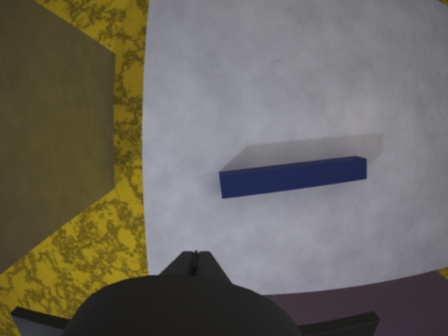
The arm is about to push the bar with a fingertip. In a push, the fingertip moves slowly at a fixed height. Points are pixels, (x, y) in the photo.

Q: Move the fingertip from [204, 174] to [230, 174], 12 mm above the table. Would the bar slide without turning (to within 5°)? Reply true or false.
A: true
